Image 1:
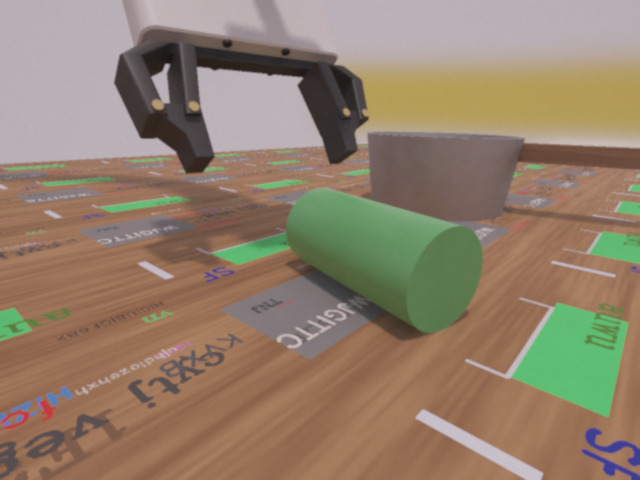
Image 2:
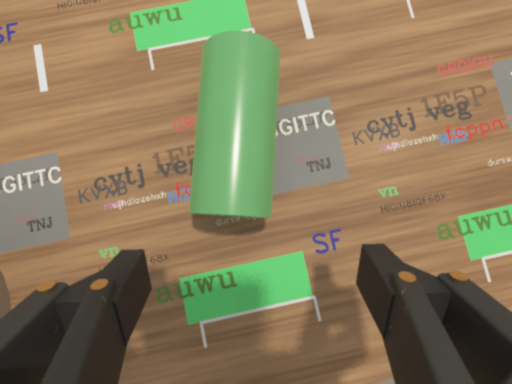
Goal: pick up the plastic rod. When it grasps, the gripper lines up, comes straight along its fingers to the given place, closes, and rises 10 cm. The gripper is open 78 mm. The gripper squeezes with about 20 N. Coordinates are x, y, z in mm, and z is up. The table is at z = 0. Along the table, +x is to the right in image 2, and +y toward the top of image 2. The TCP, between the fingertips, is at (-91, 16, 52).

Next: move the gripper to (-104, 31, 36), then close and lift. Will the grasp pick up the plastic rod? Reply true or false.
false

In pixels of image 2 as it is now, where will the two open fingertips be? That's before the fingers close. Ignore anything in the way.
(130, 227) and (312, 223)

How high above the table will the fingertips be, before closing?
36 mm

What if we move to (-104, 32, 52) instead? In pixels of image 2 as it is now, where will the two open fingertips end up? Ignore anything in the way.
(114, 225) and (322, 220)

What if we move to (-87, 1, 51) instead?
(156, 310) and (368, 305)

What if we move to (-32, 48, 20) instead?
(294, 192) and (452, 189)

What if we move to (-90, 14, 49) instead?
(152, 275) and (357, 270)

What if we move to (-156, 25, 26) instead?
(26, 241) and (197, 237)
